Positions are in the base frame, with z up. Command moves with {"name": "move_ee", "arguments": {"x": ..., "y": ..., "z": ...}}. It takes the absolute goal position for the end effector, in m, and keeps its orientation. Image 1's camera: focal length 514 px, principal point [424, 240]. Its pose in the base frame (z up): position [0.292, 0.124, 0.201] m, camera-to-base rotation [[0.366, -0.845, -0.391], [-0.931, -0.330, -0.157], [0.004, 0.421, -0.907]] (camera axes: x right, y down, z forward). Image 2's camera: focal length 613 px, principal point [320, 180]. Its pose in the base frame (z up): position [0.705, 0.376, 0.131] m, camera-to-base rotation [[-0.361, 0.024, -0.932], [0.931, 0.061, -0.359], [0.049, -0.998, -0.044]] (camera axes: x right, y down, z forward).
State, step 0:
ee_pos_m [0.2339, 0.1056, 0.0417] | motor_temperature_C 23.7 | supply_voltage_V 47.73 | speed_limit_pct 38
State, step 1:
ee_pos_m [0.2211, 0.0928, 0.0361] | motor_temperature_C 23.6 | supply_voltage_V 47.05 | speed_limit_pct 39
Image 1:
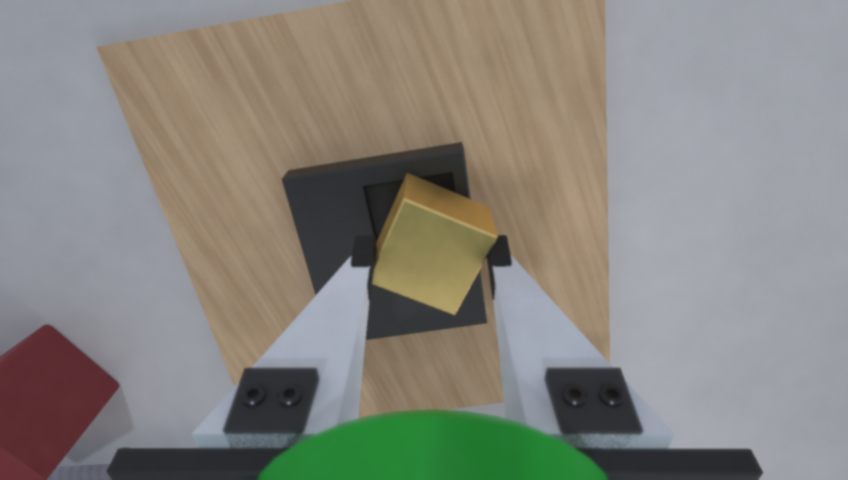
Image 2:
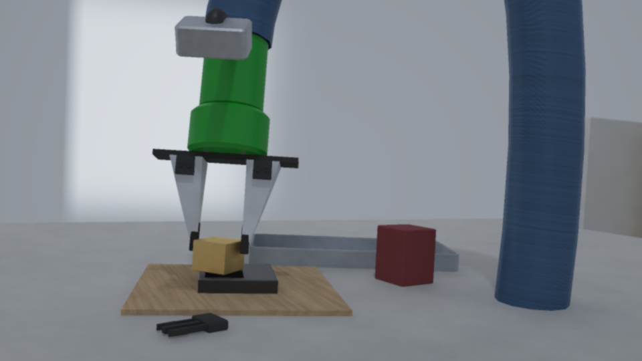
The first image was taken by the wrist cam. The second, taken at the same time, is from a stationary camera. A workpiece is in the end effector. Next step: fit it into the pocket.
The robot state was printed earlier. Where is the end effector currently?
[0.2211, 0.0928, 0.0361]
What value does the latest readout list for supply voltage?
47.05 V
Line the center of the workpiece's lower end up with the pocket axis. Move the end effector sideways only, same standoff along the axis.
{"name": "move_ee", "arguments": {"x": 0.2205, "y": 0.0990, "z": 0.0361}}
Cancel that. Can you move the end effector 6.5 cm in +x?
{"name": "move_ee", "arguments": {"x": 0.2861, "y": 0.0928, "z": 0.0361}}
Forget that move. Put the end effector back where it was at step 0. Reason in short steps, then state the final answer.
Now at [0.2211, 0.0928, 0.0361]
Move by [0.0128, 0.0128, 0.0056]
x: 0.2211 + 0.0128 = 0.2339
y: 0.0928 + 0.0128 = 0.1056
z: 0.0361 + 0.0056 = 0.0417
Answer: {"name": "move_ee", "arguments": {"x": 0.2339, "y": 0.1056, "z": 0.0417}}
